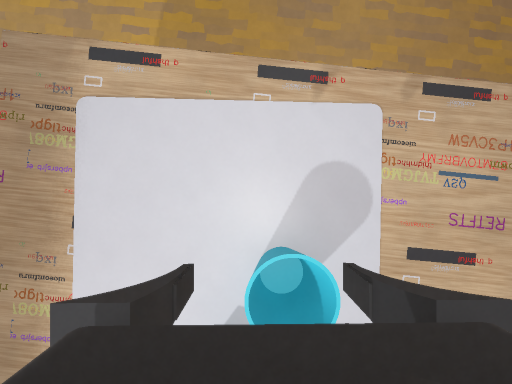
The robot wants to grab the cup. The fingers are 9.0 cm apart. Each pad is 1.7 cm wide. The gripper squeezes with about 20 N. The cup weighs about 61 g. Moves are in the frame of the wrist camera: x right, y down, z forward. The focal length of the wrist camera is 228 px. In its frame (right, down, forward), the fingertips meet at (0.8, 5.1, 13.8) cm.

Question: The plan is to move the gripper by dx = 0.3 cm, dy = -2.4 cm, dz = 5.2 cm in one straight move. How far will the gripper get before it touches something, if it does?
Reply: All the way
